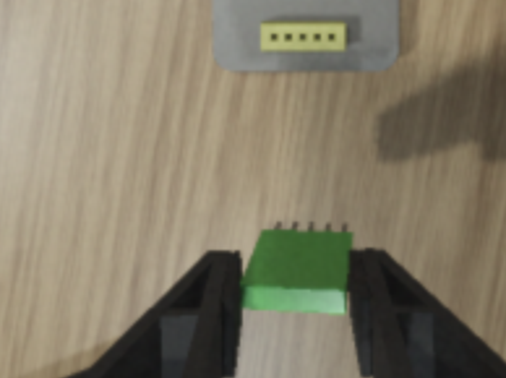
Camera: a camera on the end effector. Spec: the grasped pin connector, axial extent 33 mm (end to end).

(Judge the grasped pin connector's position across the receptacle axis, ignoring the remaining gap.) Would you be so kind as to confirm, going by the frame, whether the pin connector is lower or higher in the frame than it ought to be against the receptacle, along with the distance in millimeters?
Lower, 37.1 mm
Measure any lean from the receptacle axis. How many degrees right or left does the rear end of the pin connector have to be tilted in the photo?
8° right.
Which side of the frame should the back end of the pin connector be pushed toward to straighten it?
Right
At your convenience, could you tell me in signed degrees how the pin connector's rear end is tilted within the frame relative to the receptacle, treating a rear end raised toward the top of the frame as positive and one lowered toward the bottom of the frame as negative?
-5°
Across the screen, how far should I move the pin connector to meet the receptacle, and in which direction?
1.2 mm to the left
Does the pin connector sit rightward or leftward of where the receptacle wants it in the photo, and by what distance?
Rightward, 1.2 mm
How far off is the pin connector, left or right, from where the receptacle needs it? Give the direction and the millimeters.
1.2 mm right
